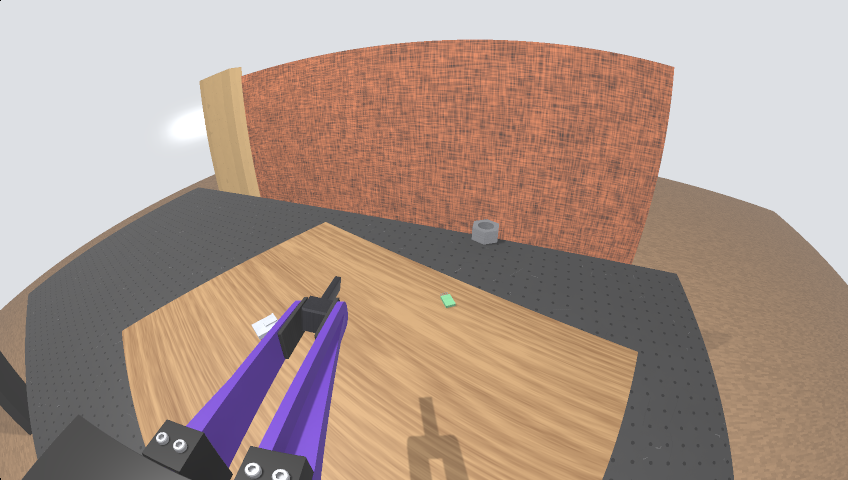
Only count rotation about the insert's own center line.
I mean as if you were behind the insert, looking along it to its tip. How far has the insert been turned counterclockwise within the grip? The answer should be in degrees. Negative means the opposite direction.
-12
